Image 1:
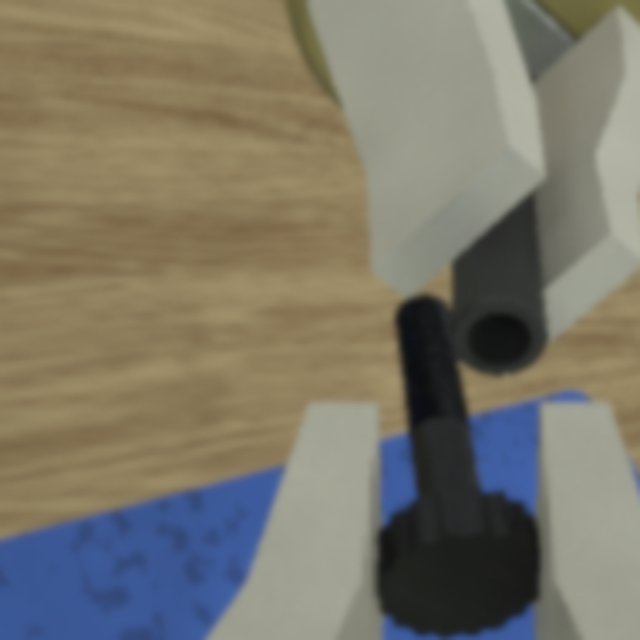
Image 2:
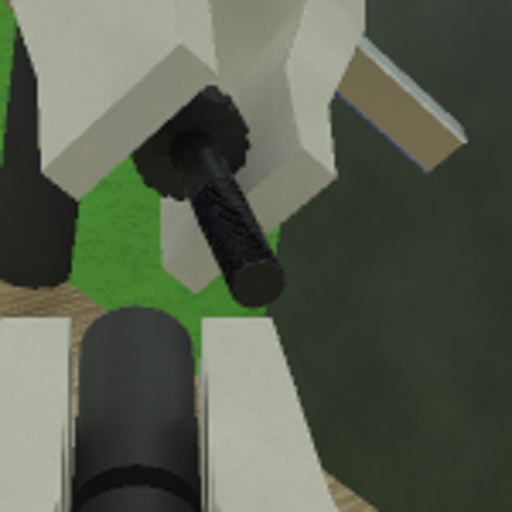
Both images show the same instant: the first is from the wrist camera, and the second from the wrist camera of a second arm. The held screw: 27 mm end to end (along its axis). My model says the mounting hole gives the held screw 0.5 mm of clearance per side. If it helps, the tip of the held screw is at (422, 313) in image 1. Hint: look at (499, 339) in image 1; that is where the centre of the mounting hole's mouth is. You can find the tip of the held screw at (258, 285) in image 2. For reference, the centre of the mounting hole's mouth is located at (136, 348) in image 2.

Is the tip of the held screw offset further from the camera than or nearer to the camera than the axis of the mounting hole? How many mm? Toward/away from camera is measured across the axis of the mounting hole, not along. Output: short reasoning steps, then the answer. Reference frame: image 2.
Image 2: tip at (258, 285), mounting hole at (136, 348)
Image 1: tip at (422, 313), mounting hole at (499, 339)
Let g be the gap along the axis, d the offset away from image 2's camera, and s the offset to the right in image 2
s ≈ 10.4 mm
In image 2 it looks 5.2 mm out along the axis: 0.64 g - 0.77 d + 0.06 s = 5.2
In image 1 it looks -2.5 mm out along the axis: 0.59 g + 0.51 d - 0.63 s = -2.5
Solving: g = 7.0 mm, d = -0.1 mm
=> 0.1 mm nearer

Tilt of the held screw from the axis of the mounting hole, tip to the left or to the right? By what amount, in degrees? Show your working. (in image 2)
Tip at (258, 285)
20 mm back along its center line: (200, 166)
If it were straight, that would be at (242, 159)
The difference has a component of 41.6 px to the left
At about 10.23 px/mm, that's 41.6 / 10.23 = 4.1 mm
Its rear end leans asin(4.1 / 20) = 12° that way, so its tip points to the right
=> 12 degrees right

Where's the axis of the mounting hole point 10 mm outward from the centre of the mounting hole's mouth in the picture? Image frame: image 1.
(502, 408)

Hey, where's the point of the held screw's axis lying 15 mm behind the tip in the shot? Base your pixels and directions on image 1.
(442, 451)

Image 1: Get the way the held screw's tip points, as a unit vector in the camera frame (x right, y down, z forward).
[-0.13, -0.57, 0.81]

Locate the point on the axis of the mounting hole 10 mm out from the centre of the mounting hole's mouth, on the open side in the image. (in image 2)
(136, 272)

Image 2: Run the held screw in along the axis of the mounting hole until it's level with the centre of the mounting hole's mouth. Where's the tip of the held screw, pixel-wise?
(265, 339)

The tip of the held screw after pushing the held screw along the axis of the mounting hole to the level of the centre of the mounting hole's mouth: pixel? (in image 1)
(424, 268)
